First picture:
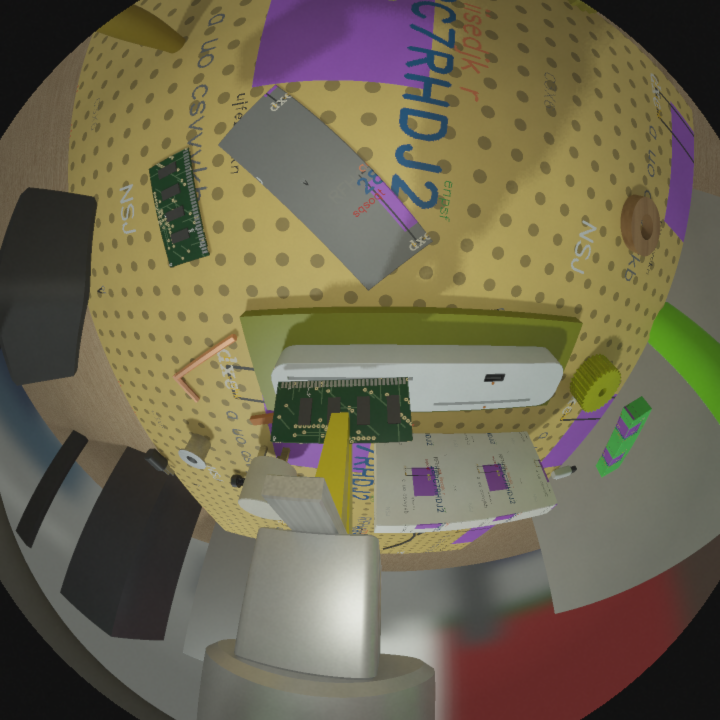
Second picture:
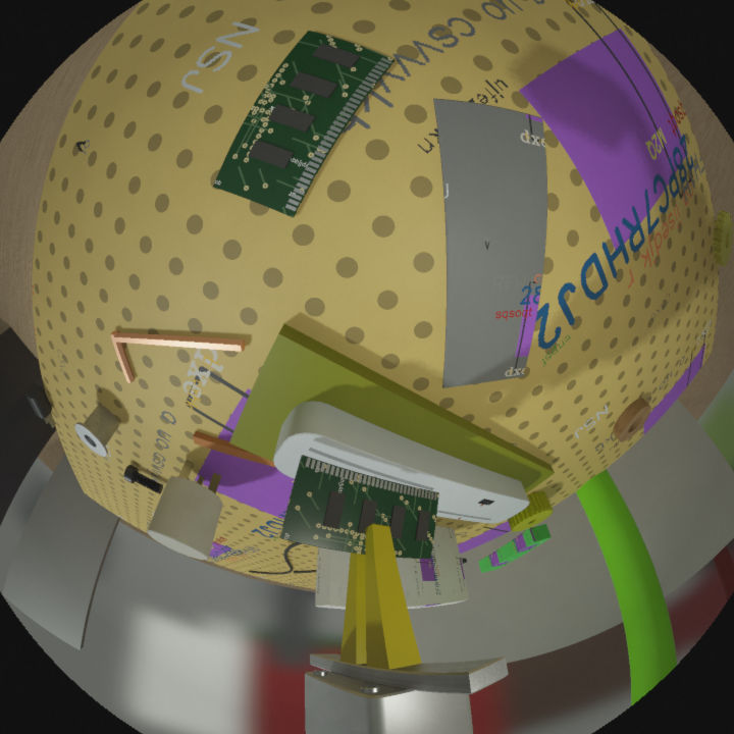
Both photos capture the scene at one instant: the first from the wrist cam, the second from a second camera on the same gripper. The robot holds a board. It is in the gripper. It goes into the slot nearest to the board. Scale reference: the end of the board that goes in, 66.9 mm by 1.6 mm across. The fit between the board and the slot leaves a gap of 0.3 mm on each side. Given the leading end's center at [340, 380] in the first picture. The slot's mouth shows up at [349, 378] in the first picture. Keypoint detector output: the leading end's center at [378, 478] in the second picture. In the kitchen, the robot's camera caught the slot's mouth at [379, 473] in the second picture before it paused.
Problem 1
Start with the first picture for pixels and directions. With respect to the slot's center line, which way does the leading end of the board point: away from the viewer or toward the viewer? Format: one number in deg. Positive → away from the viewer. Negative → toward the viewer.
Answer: -24.0
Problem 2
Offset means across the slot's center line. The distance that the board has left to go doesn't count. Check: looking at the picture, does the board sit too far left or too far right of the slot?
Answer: Too far left
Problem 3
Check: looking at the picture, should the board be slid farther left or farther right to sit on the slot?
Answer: Farther right
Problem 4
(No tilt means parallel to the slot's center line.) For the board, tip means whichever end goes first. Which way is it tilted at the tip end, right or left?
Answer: left
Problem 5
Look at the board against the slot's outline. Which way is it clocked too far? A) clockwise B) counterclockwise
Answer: B
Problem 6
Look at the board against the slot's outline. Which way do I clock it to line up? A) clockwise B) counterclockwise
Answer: A
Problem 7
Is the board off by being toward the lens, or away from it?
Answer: Toward the lens, 3.2 mm.
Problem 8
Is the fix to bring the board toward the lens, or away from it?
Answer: Away from the lens, 3.2 mm.
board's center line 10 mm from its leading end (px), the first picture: [340, 398]
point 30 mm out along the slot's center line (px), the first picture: [344, 421]
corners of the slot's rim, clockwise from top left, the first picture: [288, 376], [412, 377], [411, 380], [288, 379]
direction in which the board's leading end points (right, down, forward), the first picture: [0.00, -0.86, 0.51]
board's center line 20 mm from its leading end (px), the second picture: [370, 525]
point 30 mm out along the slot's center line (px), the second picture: [384, 536]
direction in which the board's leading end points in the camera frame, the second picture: [0.18, -0.81, 0.56]
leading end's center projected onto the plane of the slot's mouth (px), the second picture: [377, 467]
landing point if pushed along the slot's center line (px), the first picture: [341, 373]
